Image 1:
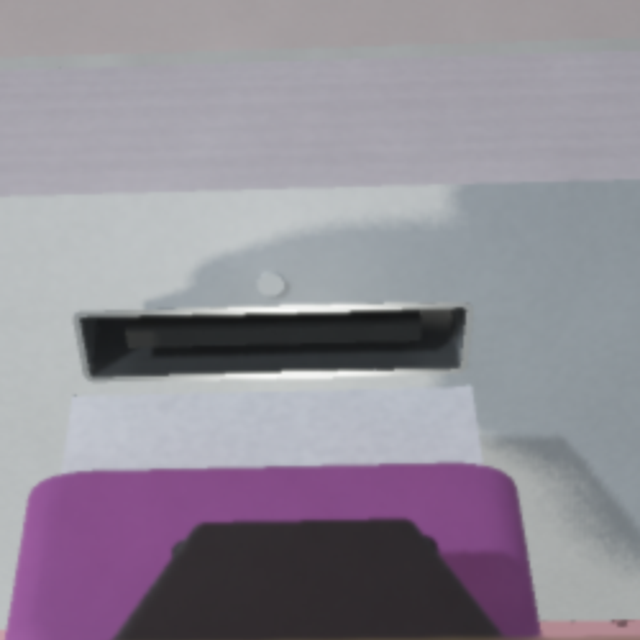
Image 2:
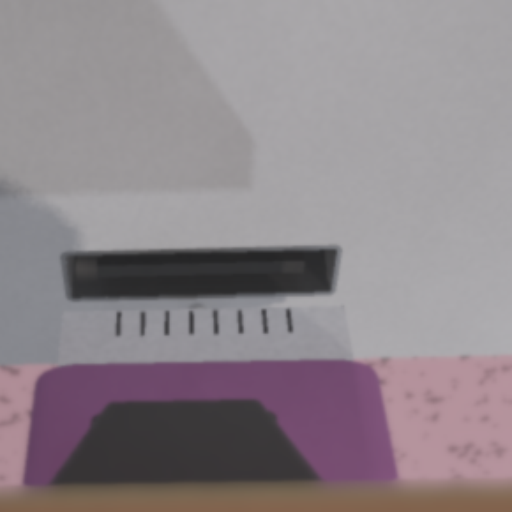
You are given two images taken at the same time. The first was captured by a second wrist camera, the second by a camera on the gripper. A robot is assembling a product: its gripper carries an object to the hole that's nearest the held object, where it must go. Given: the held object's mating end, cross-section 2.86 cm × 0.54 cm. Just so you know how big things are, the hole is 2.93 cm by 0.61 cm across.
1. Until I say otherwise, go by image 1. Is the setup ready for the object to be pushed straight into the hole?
Yes. It's lined up and straight, so slide it straight in.
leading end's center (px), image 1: [272, 416]
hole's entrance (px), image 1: [273, 343]
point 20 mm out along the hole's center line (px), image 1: [272, 538]
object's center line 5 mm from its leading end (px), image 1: [272, 465]
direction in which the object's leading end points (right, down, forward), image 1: [0.00, -0.77, 0.64]
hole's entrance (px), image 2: [200, 273]
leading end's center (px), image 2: [203, 326]
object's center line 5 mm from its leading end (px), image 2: [204, 360]
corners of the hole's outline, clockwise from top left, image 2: [64, 255], [337, 248], [331, 291], [70, 297]
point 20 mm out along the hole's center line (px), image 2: [205, 410]
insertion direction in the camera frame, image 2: [0.01, -0.77, 0.63]
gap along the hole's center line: 8.3 mm
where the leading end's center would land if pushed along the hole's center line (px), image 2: [200, 274]
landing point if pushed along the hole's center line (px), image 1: [272, 342]
